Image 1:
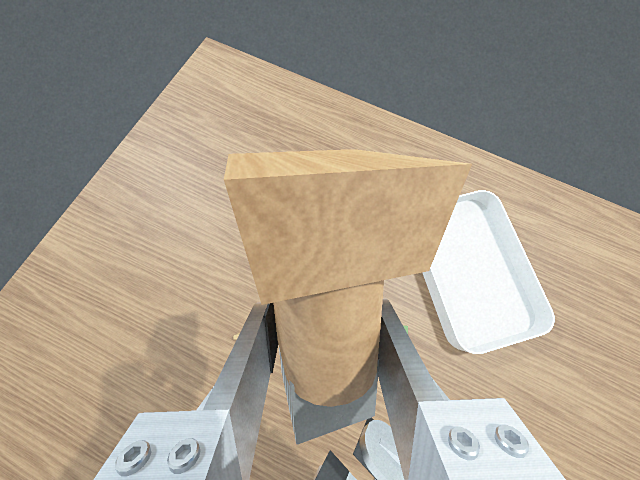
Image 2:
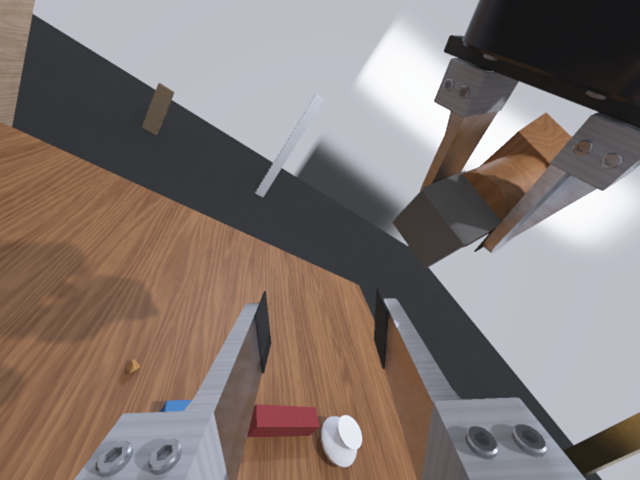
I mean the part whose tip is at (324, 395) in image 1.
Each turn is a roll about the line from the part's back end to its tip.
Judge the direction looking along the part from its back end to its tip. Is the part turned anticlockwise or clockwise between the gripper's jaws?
Anticlockwise
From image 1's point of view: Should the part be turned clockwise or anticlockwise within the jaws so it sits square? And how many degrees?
16.7° clockwise
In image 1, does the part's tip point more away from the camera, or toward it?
Away
